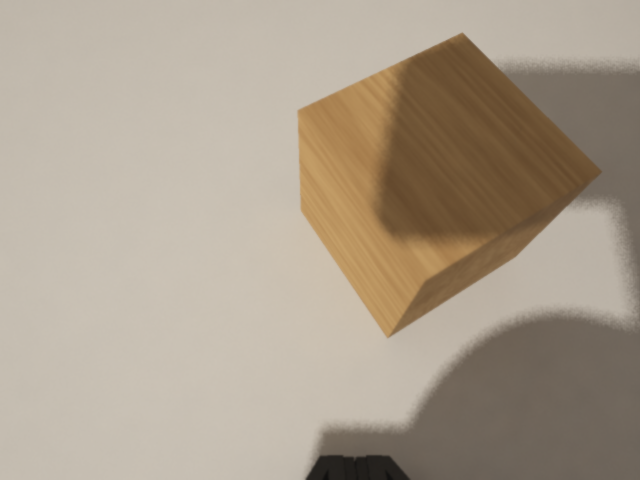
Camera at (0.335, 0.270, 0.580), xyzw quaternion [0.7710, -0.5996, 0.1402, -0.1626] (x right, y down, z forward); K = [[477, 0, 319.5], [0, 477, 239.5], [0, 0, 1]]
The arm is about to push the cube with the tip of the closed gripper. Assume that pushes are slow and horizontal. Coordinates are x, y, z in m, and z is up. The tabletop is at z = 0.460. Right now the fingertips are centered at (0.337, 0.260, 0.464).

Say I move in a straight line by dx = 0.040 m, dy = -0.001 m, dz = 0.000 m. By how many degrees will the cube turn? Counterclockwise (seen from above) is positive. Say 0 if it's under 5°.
0
